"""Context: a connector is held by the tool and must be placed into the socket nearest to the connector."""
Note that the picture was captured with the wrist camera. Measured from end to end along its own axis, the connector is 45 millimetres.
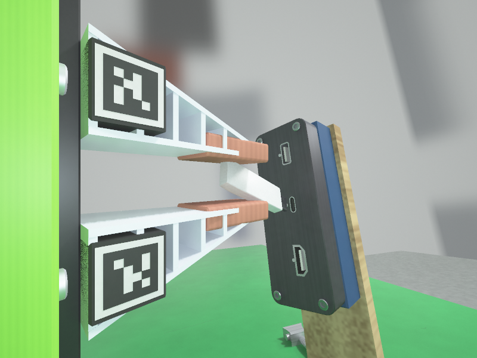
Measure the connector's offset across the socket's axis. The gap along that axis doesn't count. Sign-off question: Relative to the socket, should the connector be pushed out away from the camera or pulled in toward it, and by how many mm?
Out away from the camera, 3.5 mm
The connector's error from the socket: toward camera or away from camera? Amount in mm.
Toward camera, 3.5 mm.
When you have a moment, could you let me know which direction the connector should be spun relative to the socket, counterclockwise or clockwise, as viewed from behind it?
Clockwise
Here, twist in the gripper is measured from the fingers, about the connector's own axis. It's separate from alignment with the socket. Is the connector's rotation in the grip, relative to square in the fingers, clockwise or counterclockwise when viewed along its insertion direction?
Counterclockwise
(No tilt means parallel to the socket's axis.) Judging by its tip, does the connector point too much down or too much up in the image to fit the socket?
down
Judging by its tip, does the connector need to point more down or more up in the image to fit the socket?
up
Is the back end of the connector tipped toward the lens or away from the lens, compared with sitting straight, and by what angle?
Away from the lens, 2°
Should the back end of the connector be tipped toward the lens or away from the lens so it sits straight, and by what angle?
Toward the lens, 2°
